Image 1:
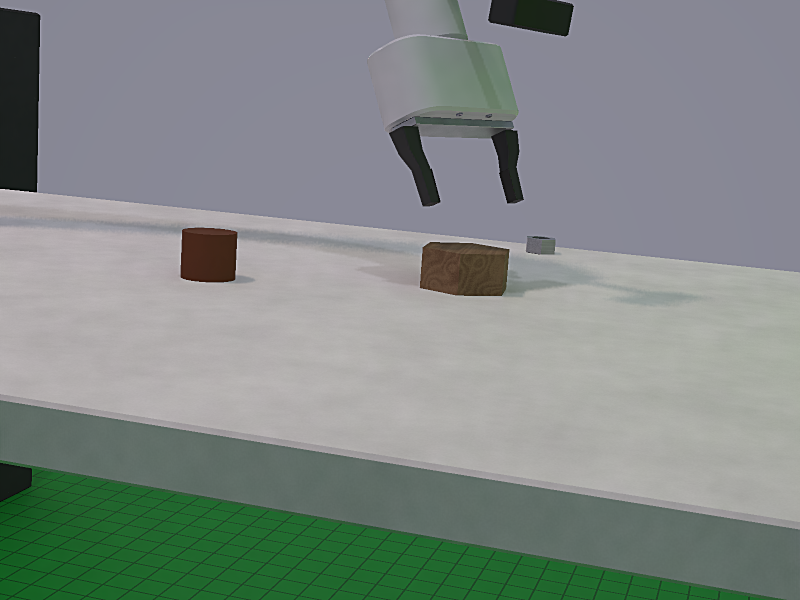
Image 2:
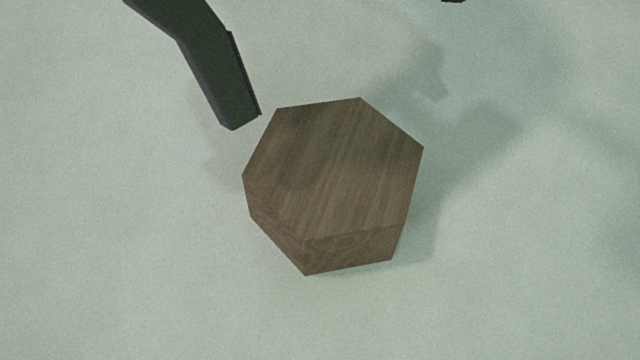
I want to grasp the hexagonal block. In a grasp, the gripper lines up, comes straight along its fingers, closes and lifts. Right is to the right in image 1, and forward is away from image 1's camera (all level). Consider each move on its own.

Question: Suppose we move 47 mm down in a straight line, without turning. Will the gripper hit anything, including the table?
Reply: Yes.

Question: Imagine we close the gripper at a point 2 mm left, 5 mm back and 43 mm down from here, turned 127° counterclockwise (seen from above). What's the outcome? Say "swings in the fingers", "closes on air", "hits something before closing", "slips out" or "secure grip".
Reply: secure grip

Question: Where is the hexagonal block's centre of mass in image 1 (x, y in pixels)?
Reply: (465, 268)

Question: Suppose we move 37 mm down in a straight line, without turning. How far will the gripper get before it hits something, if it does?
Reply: About 29 mm

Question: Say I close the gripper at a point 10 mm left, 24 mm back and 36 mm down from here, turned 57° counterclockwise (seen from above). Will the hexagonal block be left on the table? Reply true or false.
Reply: false

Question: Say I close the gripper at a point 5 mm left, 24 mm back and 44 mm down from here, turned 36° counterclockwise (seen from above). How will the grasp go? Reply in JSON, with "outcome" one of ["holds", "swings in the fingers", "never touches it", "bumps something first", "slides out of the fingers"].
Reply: {"outcome": "holds"}
